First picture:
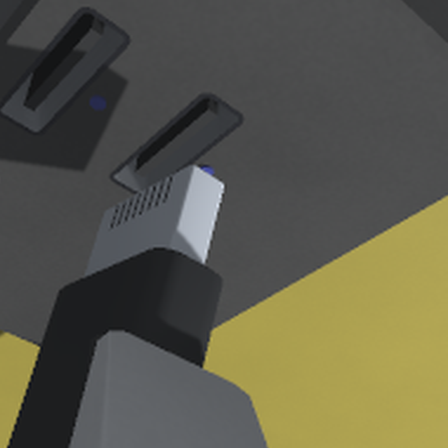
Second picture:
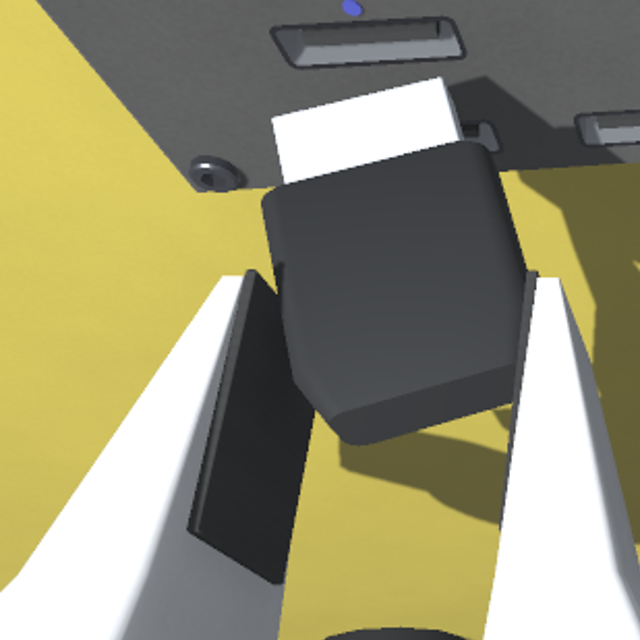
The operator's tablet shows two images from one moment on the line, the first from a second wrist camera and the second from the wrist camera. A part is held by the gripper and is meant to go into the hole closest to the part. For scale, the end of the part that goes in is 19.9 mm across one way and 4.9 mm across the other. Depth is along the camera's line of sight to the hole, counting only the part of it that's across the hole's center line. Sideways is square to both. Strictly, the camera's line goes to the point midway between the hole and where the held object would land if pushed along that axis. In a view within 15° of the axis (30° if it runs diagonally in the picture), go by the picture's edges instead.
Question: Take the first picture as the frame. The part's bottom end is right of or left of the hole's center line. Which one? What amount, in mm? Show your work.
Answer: Tip at (161, 197), hole at (173, 149)
Gap along the axis ≈ 9.4 mm
Pushed straight in, it lands at (169, 143)
Its miss has a component of 5.3 px left
Scale that way ≈ 7.7 px/mm
Offset = 5.3 / 7.7 = 0.7 mm
So: left, 0.7 mm
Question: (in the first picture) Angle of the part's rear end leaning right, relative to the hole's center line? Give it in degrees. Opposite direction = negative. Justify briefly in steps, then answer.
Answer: Tip at (161, 197)
10 mm back along its center line: (140, 269)
If it were straight, that would be at (151, 262)
The difference has a component of 10.1 px left
At about 8.59 px/mm, that's 10.1 / 8.59 = 1.2 mm
Its rear end leans asin(1.2 / 10) = 7° that way, so its tip points right
So: -7
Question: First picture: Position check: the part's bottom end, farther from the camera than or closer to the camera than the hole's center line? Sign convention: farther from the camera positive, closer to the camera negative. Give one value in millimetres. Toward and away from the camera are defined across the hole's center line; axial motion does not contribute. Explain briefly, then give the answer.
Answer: The first picture: tip at (161, 197), hole at (173, 149)
The second picture: tip at (365, 110), hole at (370, 43)
Let g be the gap along the axis, d the offset away from the first picture's camera, and s the offset to the right in the first picture
s ≈ -0.7 mm
In the first picture it looks 6.0 mm out along the axis: 0.72 g + 0.7 d = 6.0
In the second picture it looks 7.6 mm out along the axis: 0.72 g - 0.57 d - 0.4 s = 7.6
Solving: g = 9.3 mm, d = -1.0 mm
So: -1.0
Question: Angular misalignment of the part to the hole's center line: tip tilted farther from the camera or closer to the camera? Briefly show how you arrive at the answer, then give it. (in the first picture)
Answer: If it were straight, the part would be seen about 49° from end-on
It's seen about 61° from end-on
Its rear end leans 61 - 49 = 12° farther from the camera, so its tip points closer to the camera
So: closer
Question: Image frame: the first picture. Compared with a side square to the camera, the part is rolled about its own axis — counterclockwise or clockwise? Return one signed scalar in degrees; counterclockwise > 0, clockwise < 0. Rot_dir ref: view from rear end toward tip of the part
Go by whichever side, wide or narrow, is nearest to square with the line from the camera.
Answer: -27
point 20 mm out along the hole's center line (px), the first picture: (156, 272)
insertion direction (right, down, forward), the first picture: [0.06, -0.82, 0.57]
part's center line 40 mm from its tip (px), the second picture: (433, 392)
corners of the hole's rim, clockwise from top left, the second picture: (273, 30), (449, 20), (462, 55), (294, 65)
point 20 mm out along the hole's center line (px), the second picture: (361, 176)
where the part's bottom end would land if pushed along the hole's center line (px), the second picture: (369, 50)
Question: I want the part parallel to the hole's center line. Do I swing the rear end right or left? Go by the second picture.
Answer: left
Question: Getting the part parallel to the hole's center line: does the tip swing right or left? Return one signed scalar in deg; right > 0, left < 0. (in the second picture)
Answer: 12
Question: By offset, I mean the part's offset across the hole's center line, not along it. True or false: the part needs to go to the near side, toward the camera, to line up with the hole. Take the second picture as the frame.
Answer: True
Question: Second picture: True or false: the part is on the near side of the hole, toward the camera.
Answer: False
